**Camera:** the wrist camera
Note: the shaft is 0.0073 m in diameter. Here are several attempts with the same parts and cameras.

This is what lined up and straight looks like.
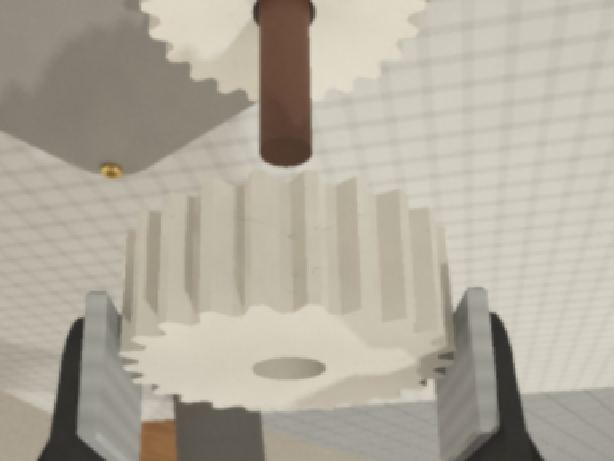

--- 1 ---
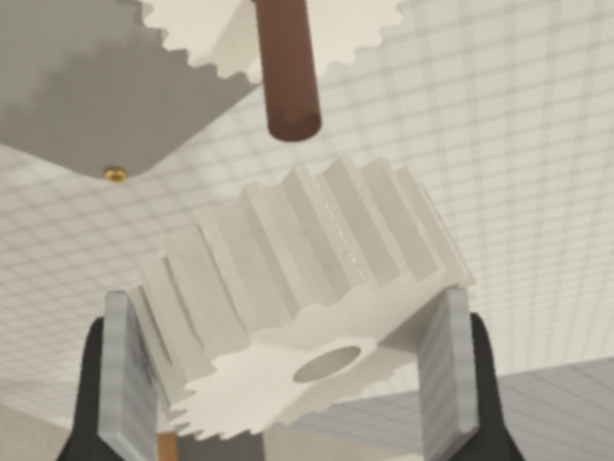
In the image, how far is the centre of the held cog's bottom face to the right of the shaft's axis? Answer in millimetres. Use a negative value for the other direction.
-4
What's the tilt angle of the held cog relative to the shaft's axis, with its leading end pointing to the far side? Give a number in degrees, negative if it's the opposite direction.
0
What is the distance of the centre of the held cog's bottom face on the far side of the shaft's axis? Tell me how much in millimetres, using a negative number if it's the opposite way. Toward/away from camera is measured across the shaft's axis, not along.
4
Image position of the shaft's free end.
(294, 126)

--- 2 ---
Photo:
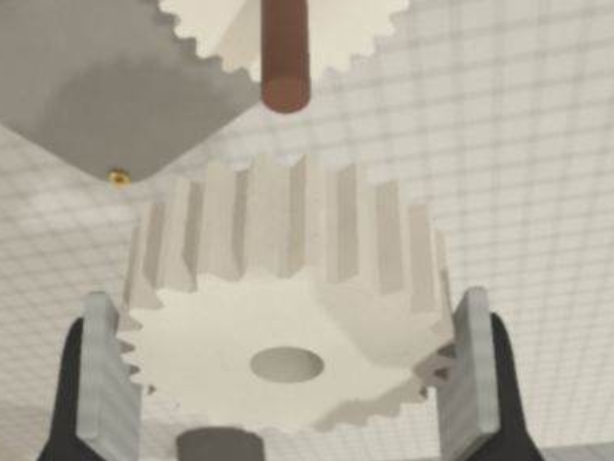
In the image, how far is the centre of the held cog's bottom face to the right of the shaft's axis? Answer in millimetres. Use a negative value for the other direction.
0
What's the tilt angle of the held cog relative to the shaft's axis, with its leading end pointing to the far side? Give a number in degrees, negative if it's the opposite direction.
3
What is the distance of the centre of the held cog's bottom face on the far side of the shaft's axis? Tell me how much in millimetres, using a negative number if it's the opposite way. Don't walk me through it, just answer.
2
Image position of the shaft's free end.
(285, 95)

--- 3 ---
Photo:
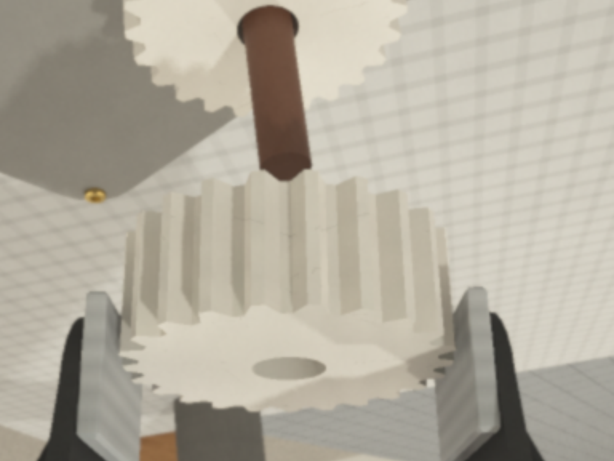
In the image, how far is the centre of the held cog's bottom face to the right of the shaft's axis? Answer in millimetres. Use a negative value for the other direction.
-1
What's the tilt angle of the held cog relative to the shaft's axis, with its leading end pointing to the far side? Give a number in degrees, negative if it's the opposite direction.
0
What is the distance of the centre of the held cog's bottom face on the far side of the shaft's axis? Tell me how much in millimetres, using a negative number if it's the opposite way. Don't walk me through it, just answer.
-2
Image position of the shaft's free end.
(286, 167)

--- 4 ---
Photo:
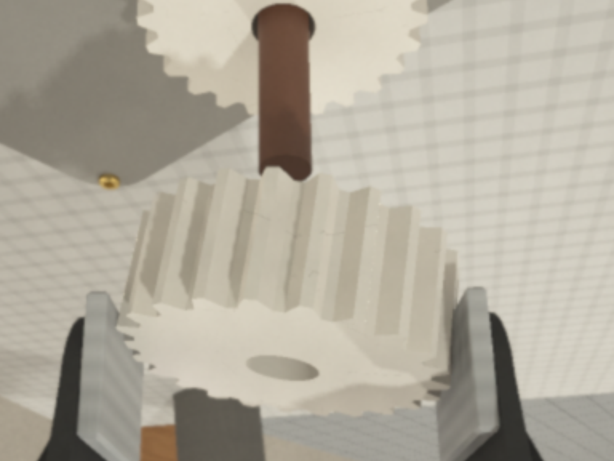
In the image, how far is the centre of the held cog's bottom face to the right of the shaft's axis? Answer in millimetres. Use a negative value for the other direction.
2
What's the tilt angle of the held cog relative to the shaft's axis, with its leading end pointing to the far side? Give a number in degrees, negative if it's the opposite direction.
0
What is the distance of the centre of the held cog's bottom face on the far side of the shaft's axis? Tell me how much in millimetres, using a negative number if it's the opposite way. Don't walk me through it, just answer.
1
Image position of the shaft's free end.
(285, 170)

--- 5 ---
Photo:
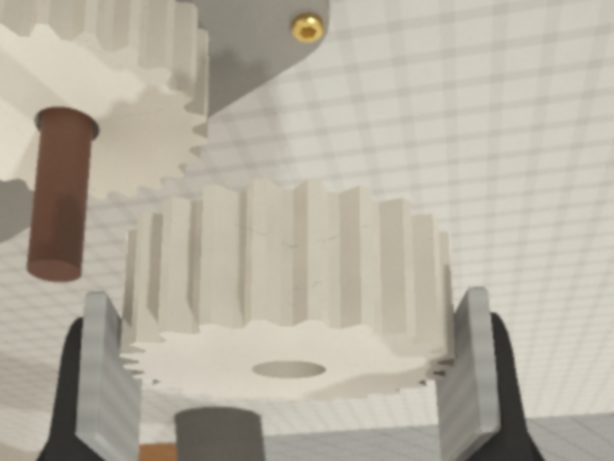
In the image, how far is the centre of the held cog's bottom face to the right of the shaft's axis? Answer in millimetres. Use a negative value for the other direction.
31
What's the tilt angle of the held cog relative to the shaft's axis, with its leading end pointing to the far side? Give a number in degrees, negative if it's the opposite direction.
-4
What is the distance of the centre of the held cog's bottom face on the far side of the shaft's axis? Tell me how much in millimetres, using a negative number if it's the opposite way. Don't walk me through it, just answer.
-13
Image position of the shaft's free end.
(54, 271)

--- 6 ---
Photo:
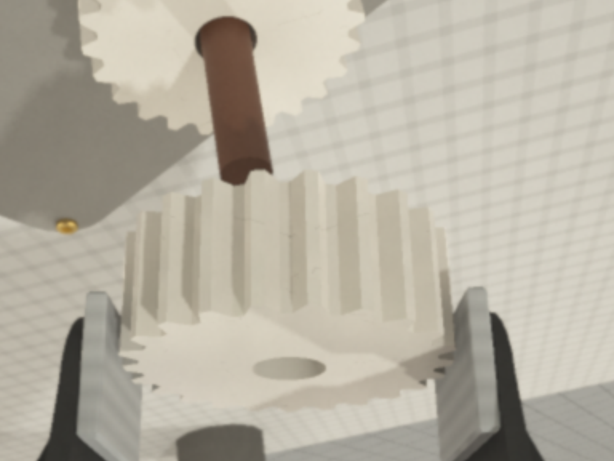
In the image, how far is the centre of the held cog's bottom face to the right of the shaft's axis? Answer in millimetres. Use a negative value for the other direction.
4
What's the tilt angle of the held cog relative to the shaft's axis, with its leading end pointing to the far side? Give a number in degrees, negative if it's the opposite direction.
-3
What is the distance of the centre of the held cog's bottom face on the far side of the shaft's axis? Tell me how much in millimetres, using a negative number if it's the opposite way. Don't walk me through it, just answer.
0
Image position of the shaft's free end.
(246, 174)

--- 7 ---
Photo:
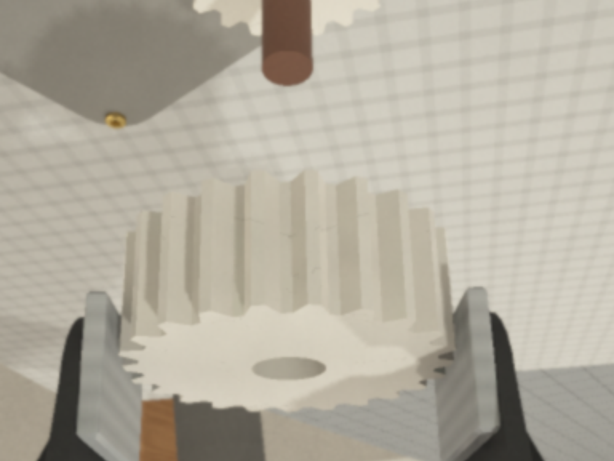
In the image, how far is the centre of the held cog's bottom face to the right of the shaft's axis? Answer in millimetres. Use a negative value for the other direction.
0
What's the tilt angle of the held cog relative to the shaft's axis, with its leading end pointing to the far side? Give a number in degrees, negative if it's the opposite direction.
0
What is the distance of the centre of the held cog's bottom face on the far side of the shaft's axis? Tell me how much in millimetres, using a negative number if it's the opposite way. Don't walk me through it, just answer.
1
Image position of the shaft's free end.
(287, 69)
